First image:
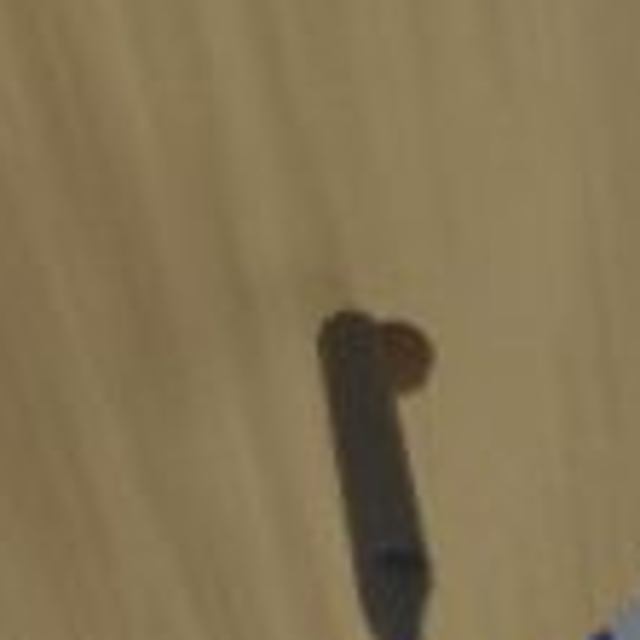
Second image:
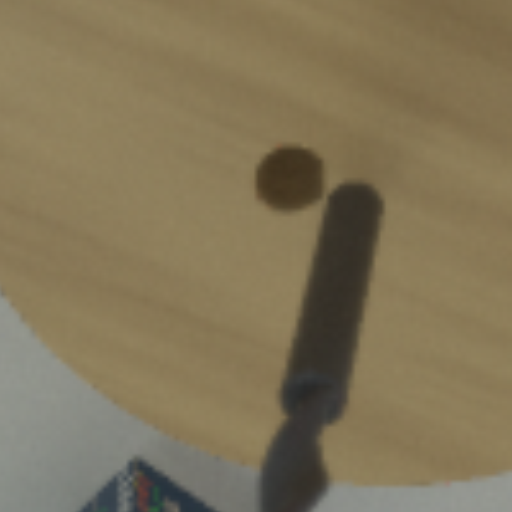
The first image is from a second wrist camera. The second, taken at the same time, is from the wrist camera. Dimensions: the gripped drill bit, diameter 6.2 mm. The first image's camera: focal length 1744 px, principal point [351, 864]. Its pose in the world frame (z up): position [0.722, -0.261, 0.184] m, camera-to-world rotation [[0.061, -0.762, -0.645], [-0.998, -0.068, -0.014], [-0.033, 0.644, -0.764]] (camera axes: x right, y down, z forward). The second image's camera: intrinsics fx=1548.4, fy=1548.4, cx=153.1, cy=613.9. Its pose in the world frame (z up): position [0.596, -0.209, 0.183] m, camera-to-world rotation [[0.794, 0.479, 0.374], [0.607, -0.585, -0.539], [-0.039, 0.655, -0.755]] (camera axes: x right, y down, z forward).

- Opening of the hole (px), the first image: [393, 360]
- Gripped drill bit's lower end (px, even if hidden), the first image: [348, 336]
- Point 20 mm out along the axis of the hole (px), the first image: [390, 455]
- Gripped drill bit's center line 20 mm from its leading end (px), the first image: [371, 455]
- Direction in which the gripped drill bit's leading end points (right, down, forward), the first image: [-0.10, -0.72, 0.69]
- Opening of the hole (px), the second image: [290, 180]
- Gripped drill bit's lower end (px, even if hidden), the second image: [355, 204]
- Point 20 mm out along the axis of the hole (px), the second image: [296, 268]
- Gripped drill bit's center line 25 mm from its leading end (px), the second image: [327, 331]
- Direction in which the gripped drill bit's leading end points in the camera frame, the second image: [0.20, -0.68, 0.71]
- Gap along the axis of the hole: 6.6 mm
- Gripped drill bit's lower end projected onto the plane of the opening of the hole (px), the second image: [351, 177]
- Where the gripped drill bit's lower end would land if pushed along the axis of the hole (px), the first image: [351, 307]
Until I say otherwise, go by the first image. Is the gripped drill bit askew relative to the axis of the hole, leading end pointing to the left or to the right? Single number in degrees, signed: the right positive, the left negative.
-8
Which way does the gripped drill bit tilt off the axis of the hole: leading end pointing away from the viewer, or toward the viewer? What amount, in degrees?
6° toward
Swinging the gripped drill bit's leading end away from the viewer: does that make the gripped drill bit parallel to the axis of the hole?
Yes
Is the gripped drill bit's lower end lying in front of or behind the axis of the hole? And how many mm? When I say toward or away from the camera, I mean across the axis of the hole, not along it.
5.1 mm in front
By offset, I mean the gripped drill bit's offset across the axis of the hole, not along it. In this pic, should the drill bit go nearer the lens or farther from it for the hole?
Farther
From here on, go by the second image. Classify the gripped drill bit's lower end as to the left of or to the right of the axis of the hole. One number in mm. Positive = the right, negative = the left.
6.7
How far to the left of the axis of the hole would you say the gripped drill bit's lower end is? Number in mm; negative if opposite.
-6.7
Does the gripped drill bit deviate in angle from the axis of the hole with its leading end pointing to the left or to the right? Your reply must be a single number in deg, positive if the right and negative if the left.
10
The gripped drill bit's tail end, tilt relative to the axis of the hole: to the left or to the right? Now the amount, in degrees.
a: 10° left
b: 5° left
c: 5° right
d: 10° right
a
